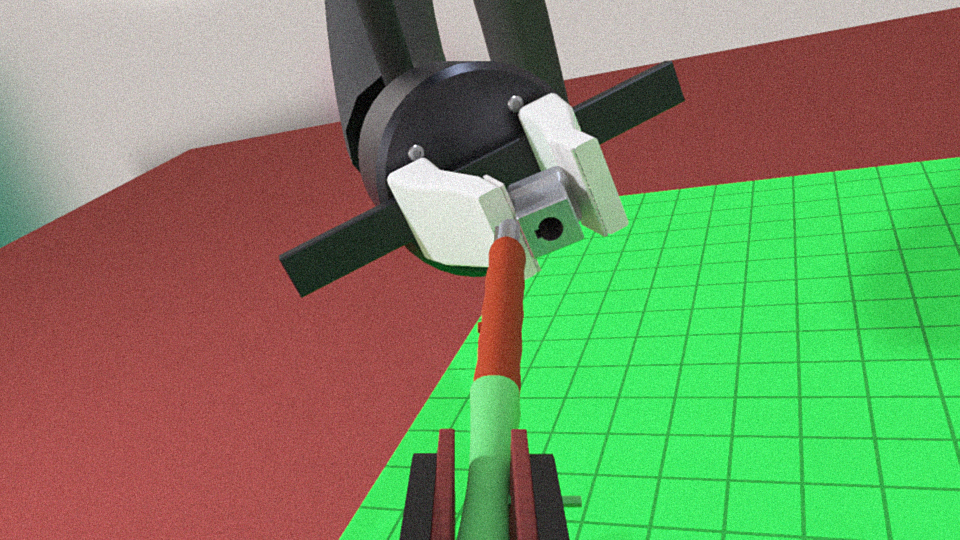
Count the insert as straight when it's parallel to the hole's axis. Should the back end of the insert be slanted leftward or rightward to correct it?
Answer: It should be slanted rightward.
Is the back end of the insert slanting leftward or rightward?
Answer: It slants leftward.
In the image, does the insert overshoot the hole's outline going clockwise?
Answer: Yes.
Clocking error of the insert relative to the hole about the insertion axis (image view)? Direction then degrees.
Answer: CW 19 deg
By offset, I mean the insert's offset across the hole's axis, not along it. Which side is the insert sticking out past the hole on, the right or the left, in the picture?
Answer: left
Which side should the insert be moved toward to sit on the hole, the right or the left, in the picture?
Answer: right
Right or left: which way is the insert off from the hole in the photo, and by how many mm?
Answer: Left, 8.9 mm
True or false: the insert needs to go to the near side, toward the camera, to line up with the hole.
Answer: False
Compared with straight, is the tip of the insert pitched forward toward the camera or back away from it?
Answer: The tip is pitched forward toward the camera.
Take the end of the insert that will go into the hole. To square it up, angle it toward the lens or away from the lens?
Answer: Away from the lens
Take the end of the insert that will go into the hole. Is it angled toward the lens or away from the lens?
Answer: Toward the lens
